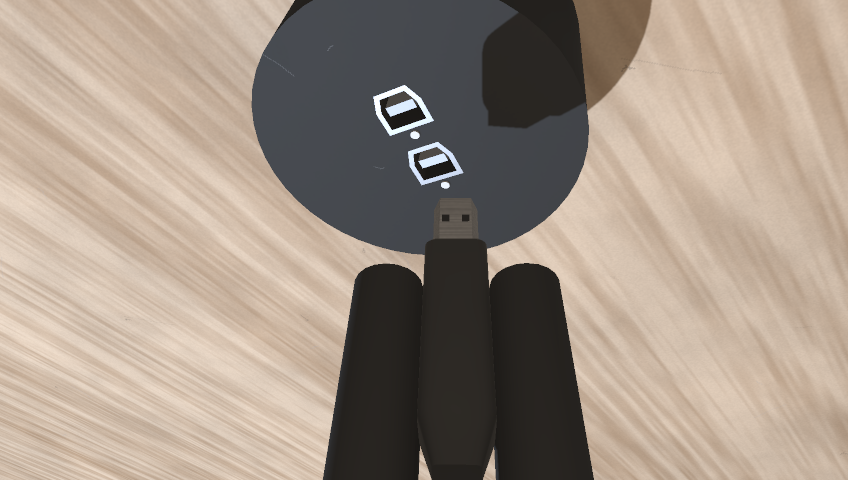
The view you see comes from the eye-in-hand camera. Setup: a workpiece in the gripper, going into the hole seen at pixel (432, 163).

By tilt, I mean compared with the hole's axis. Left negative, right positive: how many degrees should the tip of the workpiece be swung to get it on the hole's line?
5.1°

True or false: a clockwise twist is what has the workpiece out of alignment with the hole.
True

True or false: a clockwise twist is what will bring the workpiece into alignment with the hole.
False

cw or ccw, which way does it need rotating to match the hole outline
ccw

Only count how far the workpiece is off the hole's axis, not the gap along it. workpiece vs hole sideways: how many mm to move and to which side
6 mm, left

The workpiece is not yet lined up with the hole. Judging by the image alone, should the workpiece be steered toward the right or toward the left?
Toward the left

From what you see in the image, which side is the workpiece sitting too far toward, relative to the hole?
The right

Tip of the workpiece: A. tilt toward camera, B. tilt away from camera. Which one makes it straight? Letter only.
A

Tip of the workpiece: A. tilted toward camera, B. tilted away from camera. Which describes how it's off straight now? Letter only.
B

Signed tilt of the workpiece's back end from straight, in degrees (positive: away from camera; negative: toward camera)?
-3.7°

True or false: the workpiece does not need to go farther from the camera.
False

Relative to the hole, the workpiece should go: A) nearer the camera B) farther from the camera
B

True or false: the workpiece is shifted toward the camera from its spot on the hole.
True
